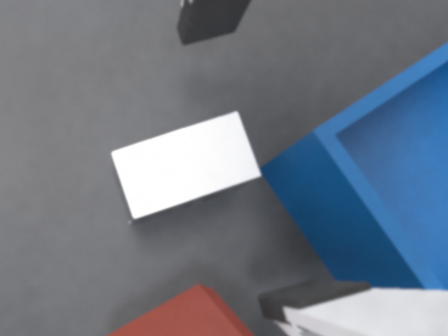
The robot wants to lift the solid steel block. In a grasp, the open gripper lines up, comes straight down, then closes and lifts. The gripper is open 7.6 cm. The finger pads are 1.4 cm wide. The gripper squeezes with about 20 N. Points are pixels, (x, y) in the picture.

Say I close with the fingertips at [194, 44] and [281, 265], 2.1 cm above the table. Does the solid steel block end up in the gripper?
Yes
